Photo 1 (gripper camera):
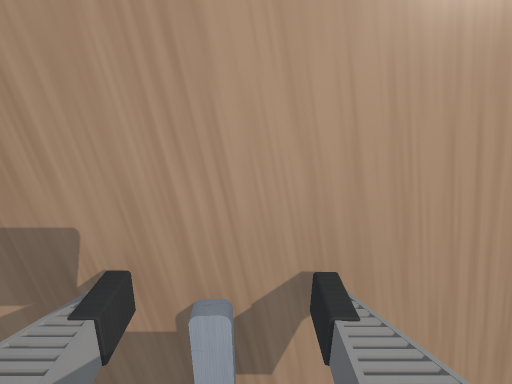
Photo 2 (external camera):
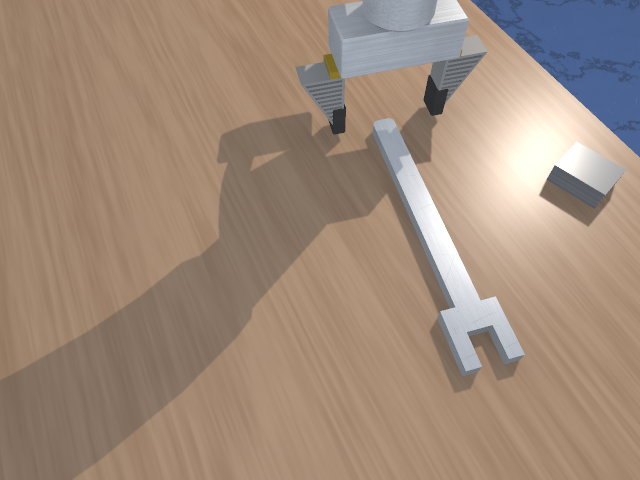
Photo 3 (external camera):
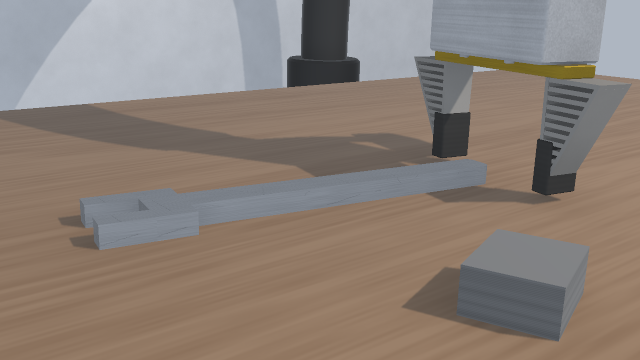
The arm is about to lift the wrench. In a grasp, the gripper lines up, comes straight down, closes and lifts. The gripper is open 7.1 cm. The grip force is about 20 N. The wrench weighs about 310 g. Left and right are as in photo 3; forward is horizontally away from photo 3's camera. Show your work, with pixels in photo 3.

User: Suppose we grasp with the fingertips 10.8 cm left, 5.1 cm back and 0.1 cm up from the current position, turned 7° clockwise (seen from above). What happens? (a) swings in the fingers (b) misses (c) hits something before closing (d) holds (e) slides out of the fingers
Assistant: Open fingertips: (272, 173) and (319, 215)
Their height above the table: 0.6 cm
Way in: clear.
The fingers overlap it by 0.4 cm from their tips.
Width at the pads: 1.9 cm
Once gripped, the pads press on it head-on.
Weight: about 310 g
Center of mass: (295, 195), 0.1 cm horizontally from the middle of where it's gripped
The pads can hold that.
Answer: d
